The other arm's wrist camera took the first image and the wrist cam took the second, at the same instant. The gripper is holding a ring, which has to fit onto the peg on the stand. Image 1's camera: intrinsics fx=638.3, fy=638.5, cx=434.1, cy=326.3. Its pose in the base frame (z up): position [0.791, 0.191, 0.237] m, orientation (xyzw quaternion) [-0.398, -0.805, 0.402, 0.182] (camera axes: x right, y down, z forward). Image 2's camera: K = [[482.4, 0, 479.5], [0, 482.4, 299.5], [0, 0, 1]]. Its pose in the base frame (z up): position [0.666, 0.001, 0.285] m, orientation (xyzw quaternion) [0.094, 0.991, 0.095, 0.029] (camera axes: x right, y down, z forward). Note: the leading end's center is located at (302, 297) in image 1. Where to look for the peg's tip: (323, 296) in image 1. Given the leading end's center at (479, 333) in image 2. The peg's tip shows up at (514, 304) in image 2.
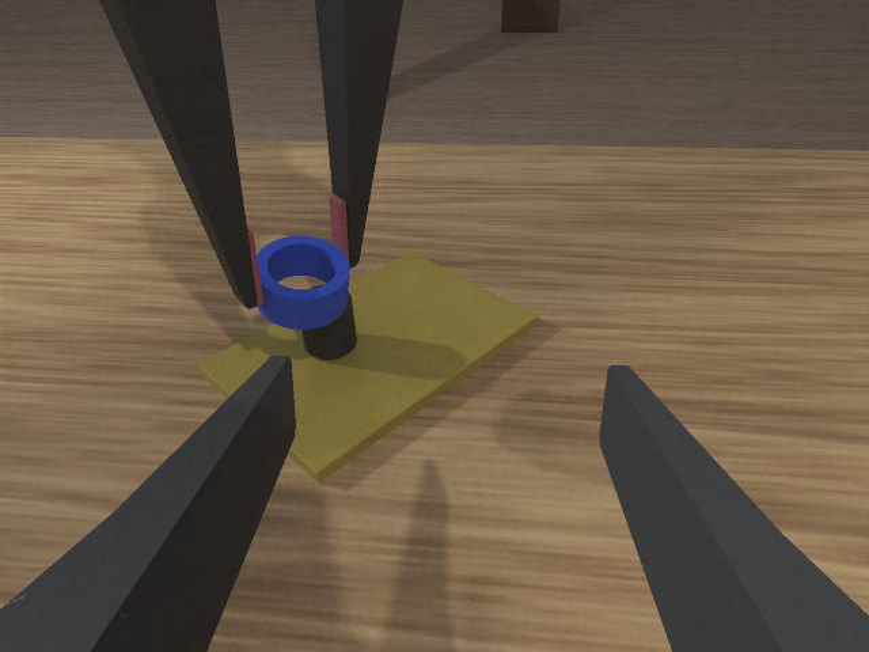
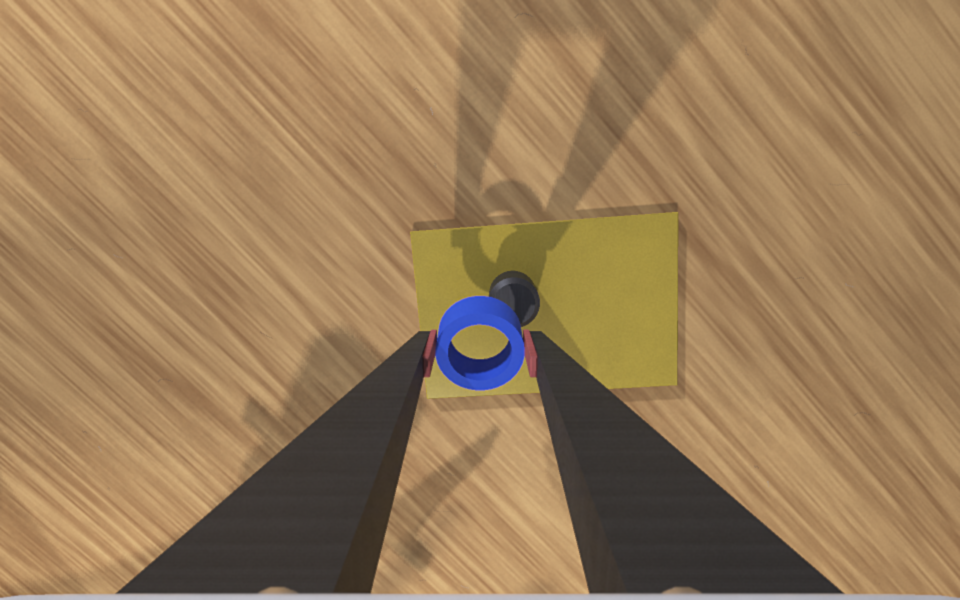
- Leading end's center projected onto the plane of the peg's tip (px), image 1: (306, 322)
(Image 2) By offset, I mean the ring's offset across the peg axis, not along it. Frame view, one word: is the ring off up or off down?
down
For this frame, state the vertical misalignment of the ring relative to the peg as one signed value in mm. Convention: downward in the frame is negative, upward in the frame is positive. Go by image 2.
-8.9 mm
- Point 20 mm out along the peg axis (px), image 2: (515, 316)
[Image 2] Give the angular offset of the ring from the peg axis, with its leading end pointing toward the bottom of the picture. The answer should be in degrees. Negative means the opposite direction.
-13.3
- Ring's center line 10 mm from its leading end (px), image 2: (480, 347)
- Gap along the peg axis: 10.3 mm
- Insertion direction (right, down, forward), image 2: [0.04, -0.19, 0.98]
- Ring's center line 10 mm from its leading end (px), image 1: (302, 275)
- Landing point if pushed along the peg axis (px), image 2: (480, 326)
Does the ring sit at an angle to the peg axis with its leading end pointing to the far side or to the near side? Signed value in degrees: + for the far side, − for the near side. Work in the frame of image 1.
+10.9
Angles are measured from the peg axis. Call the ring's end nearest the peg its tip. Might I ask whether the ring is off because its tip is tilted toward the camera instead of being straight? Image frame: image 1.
No
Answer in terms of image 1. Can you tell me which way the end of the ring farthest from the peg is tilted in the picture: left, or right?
Right
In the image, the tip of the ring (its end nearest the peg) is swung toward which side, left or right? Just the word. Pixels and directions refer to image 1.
left
